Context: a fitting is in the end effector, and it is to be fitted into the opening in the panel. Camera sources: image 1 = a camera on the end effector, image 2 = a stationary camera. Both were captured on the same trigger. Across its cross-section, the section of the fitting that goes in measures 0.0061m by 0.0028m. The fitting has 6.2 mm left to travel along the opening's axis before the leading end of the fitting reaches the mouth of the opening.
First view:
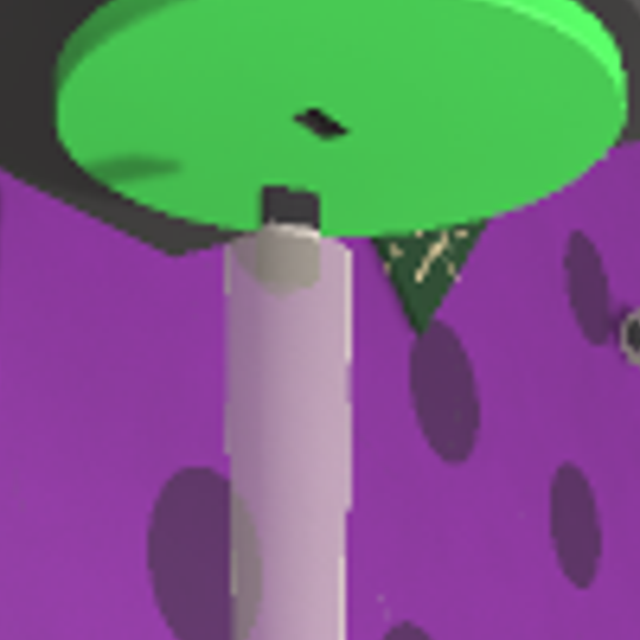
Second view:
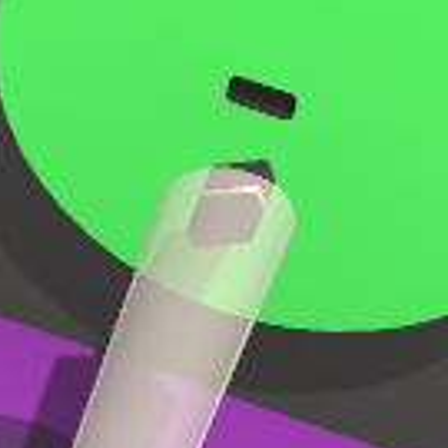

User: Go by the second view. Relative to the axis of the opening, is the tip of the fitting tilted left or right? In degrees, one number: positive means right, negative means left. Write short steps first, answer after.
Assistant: Tip at (243, 172)
30 mm back along its center line: (164, 374)
If it were straight, that would be at (159, 370)
The difference has a component of 6.1 px right
At about 11.14 px/mm, that's 6.1 / 11.14 = 0.5 mm
Its rear end leans asin(0.5 / 30) = 1° that way, so its tip points left
Final answer: -1
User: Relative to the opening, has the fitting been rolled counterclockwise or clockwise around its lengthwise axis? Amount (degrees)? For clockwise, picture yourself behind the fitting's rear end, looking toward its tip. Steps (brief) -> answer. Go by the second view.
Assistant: Across its tip, its midline runs from (213, 176) to (273, 169)
Matched to the opening, that would run from (212, 163) to (274, 182)
So it's rolled about 31° counterclockwise
Final answer: counterclockwise, 31 degrees
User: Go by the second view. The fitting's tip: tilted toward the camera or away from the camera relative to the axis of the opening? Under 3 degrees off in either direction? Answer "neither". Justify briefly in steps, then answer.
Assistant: If it were straight, the fitting would be seen about 40° from end-on
It's seen about 41° from end-on
Its rear end leans 41 - 40 = 1° away from the camera, so its tip points toward the camera
Final answer: neither
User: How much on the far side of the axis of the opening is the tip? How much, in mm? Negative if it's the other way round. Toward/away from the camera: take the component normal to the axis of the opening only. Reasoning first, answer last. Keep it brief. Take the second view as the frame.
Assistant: The second view: tip at (243, 172), opening at (261, 98)
The first view: tip at (288, 192), opening at (320, 124)
Let g be the gap along the axis, d the offset away from the second view's camera, and s the offset to the right in the second view
s ≈ 1.2 mm
In the second view it looks 7.2 mm out along the axis: 0.64 g + 0.77 d = 7.2
In the first view it looks -3.2 mm across the axis (right is positive): -0.89 d + 0.45 s = -3.2
Solving: g = 6.2 mm, d = 4.2 mm
Final answer: 4.2
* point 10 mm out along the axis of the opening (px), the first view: (321, 214)
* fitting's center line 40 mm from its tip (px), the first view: (288, 584)
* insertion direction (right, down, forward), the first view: [0.00, -0.96, 0.29]
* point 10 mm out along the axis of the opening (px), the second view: (234, 160)
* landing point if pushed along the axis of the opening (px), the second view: (260, 134)
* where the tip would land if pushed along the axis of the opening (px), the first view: (288, 137)
